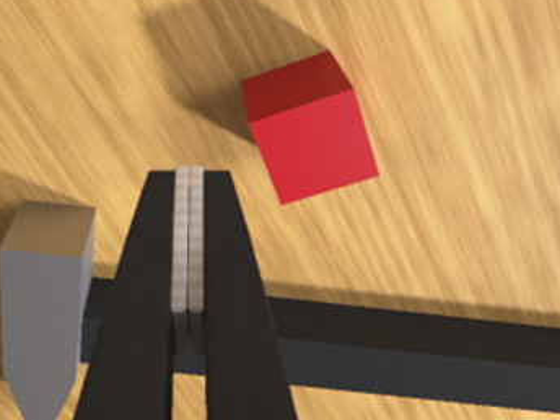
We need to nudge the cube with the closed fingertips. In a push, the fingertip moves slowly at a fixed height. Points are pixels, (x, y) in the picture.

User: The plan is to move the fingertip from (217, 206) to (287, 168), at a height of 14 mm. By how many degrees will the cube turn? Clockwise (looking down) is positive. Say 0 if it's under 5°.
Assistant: -24
